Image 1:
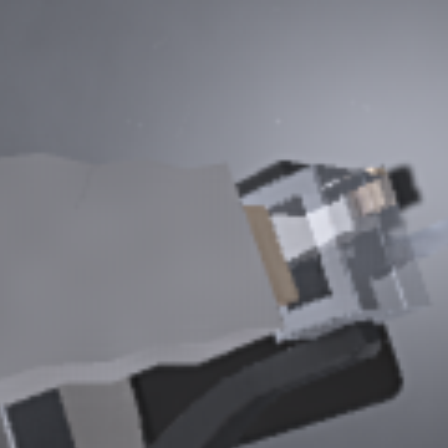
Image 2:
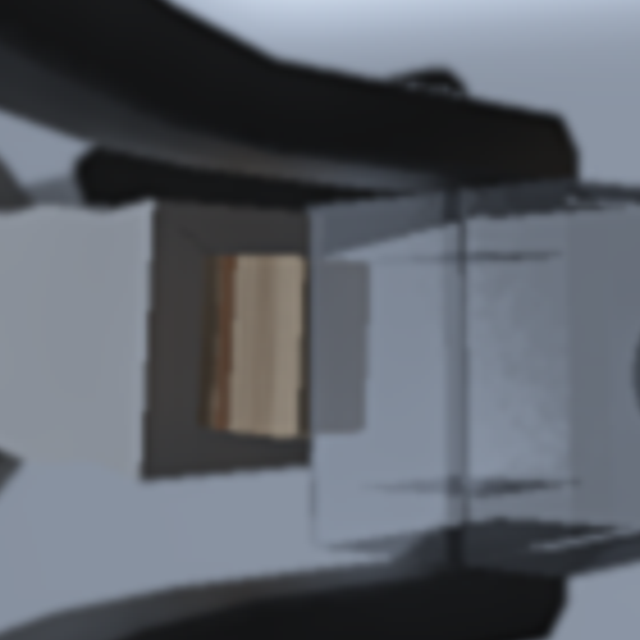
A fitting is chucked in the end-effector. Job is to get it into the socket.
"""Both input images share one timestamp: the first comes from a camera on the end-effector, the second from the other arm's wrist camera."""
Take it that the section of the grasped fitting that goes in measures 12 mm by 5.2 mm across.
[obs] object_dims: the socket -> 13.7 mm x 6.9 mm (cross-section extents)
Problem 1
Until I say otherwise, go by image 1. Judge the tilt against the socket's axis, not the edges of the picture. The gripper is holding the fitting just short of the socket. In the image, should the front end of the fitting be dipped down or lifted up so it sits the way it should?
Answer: down
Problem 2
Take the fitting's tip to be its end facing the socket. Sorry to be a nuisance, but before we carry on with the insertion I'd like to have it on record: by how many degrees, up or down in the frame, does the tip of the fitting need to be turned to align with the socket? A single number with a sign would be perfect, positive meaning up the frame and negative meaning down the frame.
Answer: -3°
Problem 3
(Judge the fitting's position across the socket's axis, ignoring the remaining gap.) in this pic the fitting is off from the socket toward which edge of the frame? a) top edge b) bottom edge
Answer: b
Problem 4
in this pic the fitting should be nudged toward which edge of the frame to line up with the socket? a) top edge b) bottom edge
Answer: a
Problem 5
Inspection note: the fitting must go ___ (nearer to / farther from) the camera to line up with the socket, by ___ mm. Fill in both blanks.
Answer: Farther from, 2 mm
